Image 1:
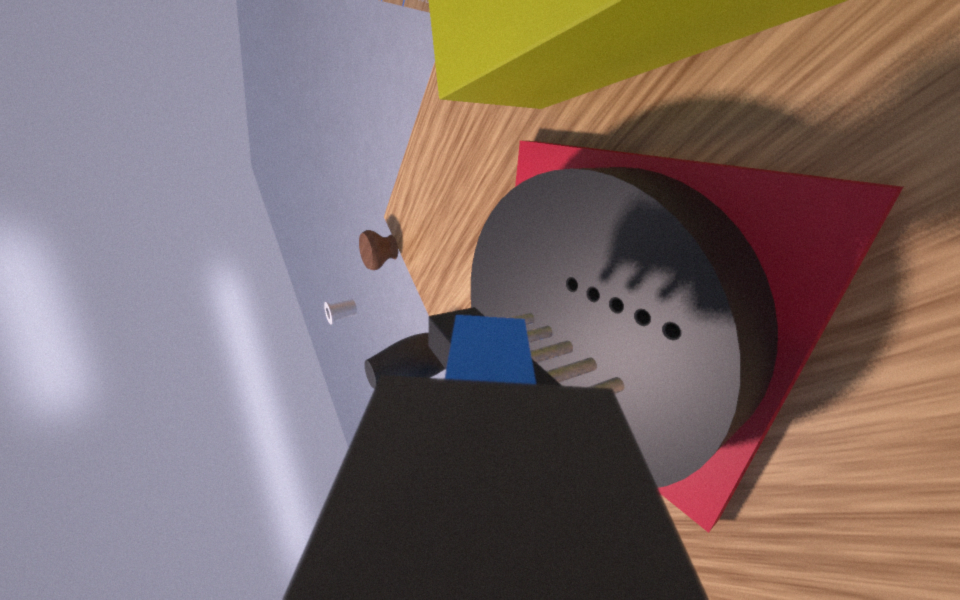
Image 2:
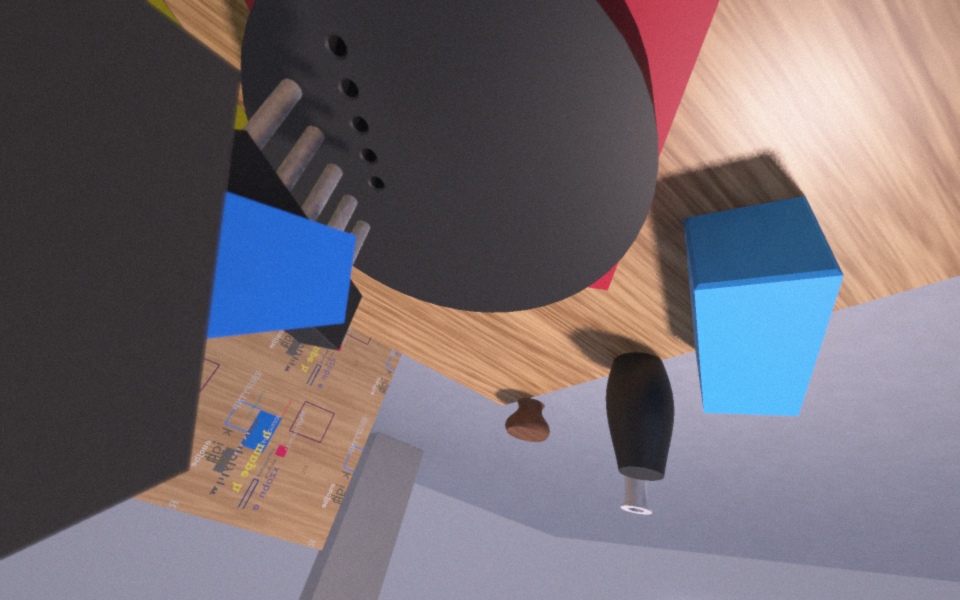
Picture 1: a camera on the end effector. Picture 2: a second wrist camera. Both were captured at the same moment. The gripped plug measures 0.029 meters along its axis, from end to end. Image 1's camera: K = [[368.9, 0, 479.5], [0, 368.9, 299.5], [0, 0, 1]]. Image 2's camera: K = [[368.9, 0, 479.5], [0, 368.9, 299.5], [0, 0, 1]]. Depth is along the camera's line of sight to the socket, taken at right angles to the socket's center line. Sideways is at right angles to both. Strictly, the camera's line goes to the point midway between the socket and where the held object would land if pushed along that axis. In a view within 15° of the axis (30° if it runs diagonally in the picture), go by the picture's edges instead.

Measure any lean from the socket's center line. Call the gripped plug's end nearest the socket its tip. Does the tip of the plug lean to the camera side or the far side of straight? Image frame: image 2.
It leans to the camera side, by 6°.
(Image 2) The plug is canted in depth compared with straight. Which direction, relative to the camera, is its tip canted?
Toward the camera
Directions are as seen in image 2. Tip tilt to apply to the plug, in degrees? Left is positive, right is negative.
-6°
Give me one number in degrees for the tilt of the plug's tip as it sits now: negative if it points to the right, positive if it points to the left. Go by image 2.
+6°
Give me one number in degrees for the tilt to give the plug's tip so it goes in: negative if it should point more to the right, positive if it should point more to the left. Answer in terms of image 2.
-6°
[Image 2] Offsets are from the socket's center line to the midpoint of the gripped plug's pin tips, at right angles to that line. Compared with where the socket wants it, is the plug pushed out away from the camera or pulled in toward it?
Pulled in
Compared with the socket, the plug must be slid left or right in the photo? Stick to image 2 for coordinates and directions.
Left
